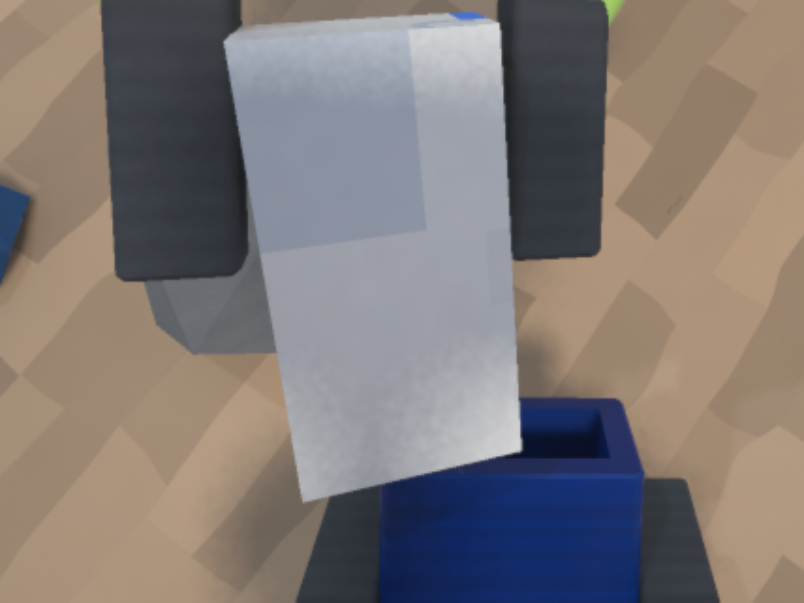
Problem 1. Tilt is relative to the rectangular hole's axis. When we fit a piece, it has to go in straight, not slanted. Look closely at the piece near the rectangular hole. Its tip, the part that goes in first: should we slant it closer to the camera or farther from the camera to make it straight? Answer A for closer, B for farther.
A
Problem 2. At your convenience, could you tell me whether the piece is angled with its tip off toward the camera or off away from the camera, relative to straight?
Away
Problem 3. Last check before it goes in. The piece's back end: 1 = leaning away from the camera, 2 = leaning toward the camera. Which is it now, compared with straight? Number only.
2
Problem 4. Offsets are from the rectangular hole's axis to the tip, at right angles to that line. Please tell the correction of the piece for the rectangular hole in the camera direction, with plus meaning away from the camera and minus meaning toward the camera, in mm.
+12.9 mm
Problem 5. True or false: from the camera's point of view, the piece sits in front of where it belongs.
True
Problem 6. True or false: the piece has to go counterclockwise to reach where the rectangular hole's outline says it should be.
False.
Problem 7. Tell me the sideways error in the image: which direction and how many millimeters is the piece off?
Left, 11.7 mm
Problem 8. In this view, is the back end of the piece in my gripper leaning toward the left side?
Yes
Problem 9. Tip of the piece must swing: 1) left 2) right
1
